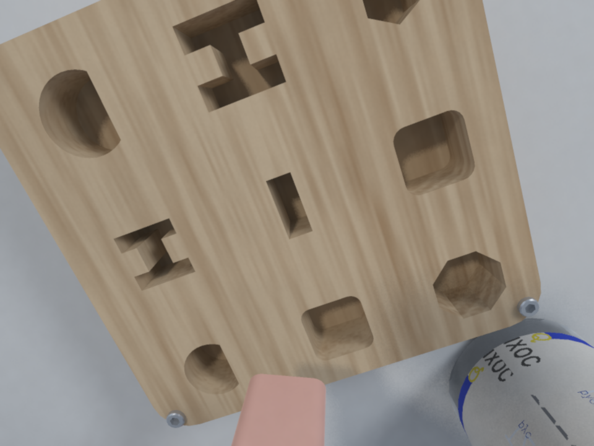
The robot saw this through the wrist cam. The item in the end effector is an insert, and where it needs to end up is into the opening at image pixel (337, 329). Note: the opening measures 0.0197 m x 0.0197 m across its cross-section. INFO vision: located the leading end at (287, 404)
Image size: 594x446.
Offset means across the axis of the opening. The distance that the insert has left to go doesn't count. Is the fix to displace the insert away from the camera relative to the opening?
No
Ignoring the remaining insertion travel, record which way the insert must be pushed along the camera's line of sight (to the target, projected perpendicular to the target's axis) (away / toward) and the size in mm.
Toward, 3.7 mm
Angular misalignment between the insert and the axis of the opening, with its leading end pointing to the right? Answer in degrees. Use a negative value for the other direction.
5.5
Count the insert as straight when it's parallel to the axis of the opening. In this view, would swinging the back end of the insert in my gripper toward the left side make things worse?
Yes
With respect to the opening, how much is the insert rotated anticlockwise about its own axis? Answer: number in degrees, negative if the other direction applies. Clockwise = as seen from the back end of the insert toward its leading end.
-22.3
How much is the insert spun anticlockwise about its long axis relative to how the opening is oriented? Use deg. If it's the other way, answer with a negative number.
-22.3
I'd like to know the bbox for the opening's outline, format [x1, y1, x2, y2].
[297, 293, 376, 363]
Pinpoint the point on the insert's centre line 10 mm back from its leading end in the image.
(282, 437)
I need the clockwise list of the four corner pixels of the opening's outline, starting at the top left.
(297, 313), (357, 293), (376, 344), (318, 363)
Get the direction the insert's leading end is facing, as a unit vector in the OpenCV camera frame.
[0.08, -0.33, 0.94]
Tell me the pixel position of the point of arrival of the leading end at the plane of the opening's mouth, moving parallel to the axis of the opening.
(289, 342)
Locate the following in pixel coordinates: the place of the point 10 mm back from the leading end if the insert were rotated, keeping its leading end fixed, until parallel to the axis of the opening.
(286, 436)
